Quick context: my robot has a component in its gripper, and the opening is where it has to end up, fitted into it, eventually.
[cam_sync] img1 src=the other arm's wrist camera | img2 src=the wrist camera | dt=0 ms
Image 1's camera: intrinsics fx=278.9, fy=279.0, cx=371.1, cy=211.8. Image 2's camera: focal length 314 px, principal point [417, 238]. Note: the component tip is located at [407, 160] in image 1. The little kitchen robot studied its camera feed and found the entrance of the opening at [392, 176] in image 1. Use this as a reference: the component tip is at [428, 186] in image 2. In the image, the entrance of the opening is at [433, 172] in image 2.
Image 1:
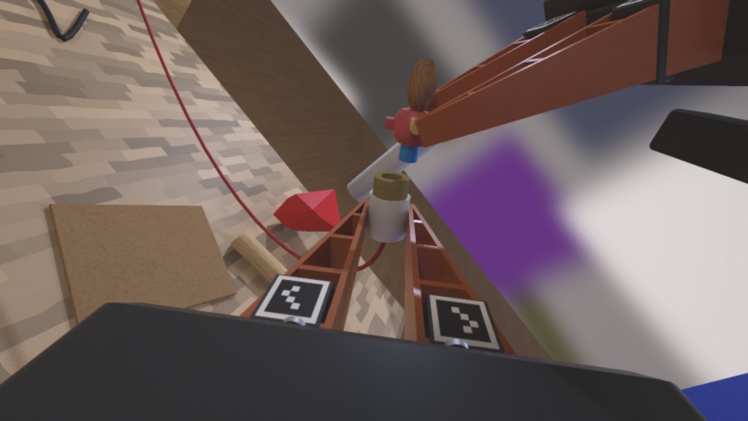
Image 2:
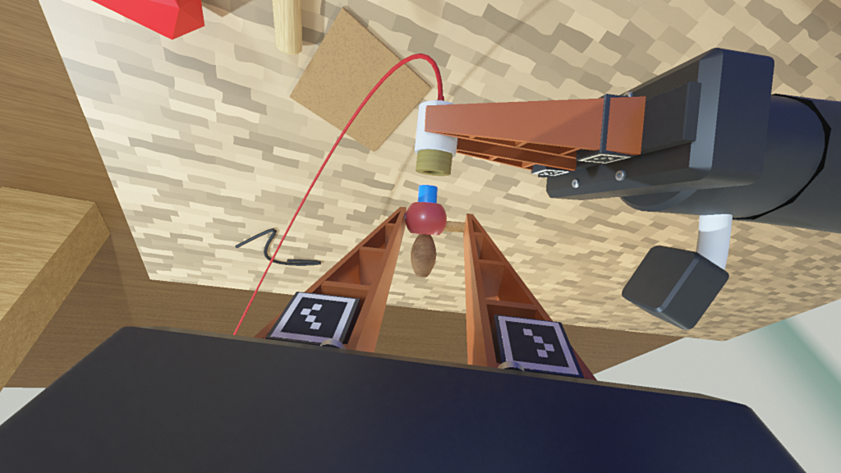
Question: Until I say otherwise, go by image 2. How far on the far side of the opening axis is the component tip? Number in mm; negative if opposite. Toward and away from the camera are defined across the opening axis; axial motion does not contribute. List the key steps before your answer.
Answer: Image 2: leading end at [428, 186], opening at [433, 172]
Image 1: leading end at [407, 160], opening at [392, 176]
Let g be the gap along the axis, d the offset away from image 2's camera, and s the offset to the right in image 2
s ≈ -1.6 mm
In image 2 it looks 6.7 mm out along the axis: 0.99 g + 0.17 d = 6.7
In image 1 it looks 6.6 mm across the axis (right is positive): -0.98 d + 0.18 s = 6.6
Solving: g = 8.0 mm, d = -7.0 mm
Answer: -7.0

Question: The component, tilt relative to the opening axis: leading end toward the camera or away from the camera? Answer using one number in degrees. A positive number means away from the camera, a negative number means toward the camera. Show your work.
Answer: If it were straight, the component would be seen about 83° from end-on
It's seen about 80° from end-on
Its tail end leans 83 - 80 = 3° toward the camera, so its leading end points away from the camera
Answer: +3

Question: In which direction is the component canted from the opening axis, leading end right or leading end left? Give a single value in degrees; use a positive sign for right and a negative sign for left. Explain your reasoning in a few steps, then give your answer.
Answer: Leading end at [428, 186]
30 mm back along its center line: [423, 248]
If it were straight, that would be at [421, 248]
The difference has a component of 2.1 px right
At about 2.07 px/mm, that's 2.1 / 2.07 = 1.0 mm
Its tail end leans asin(1.0 / 30) = 2° that way, so its leading end points left
Answer: -2
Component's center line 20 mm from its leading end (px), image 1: [415, 117]
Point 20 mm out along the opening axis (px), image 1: [396, 134]
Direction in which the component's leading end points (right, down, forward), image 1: [-0.13, 0.89, 0.44]
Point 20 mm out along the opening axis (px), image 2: [428, 212]
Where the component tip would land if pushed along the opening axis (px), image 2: [430, 169]
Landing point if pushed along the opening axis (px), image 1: [405, 176]
